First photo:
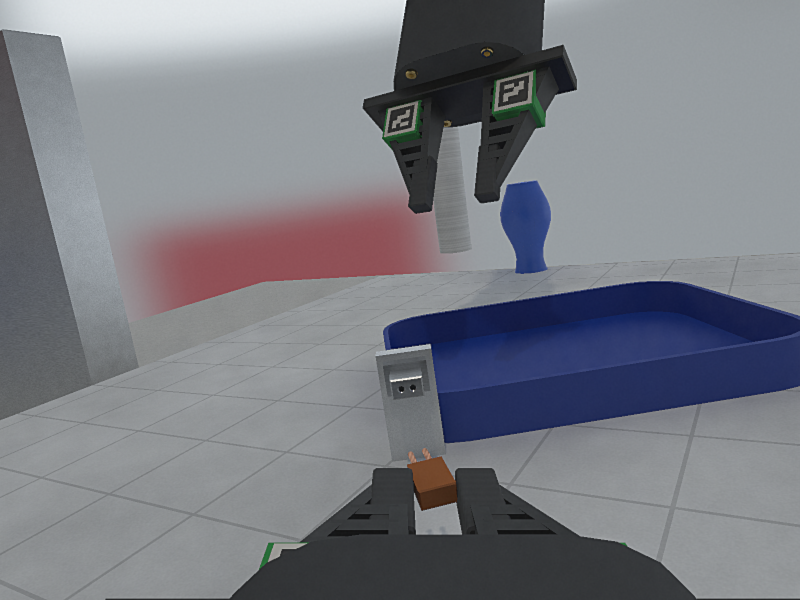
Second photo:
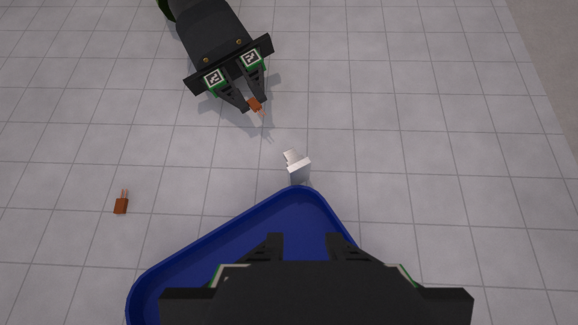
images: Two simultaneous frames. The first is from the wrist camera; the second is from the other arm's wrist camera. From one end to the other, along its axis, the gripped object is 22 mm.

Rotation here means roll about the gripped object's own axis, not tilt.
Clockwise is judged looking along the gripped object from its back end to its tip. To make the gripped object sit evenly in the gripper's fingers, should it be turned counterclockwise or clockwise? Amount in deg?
clockwise, 10°
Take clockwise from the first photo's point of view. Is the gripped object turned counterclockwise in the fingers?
yes
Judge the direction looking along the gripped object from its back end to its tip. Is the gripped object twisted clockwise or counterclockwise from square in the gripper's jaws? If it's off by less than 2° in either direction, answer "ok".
counterclockwise
